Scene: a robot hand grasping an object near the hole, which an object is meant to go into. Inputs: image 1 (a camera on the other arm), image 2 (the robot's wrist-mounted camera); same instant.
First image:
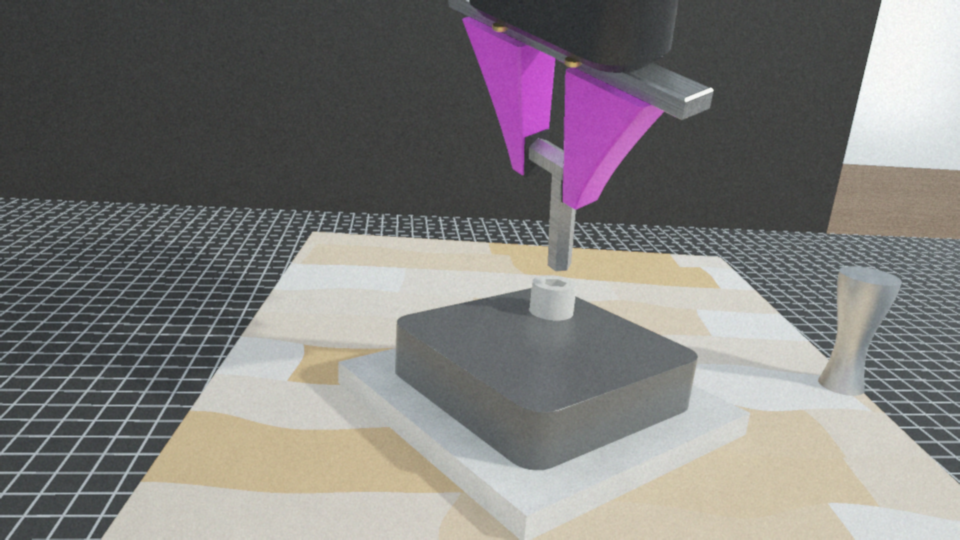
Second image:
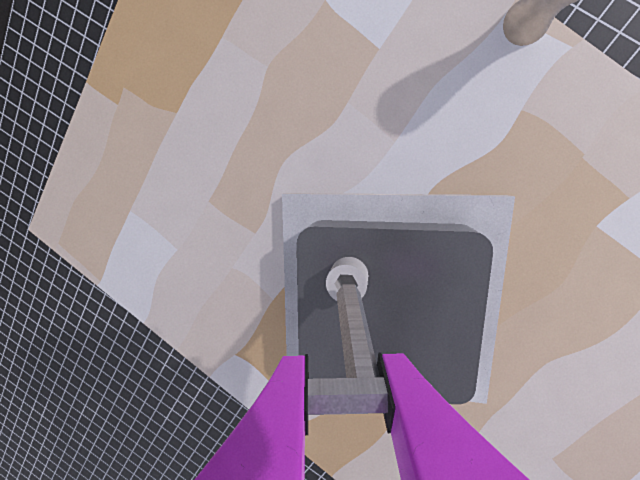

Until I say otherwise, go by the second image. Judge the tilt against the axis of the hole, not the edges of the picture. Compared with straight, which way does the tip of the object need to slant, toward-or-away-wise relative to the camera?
Away from the camera
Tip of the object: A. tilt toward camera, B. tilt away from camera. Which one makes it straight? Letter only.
B
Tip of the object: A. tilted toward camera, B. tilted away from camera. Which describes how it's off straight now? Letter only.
A
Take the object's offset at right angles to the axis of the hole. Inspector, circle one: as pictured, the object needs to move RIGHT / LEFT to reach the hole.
Left
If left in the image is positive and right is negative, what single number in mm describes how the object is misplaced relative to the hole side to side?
-1.5 mm
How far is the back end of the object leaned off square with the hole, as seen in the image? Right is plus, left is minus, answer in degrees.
16°
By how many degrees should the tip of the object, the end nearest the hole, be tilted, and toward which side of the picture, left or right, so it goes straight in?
16° to the right
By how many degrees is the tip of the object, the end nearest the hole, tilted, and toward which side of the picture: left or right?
16° to the left
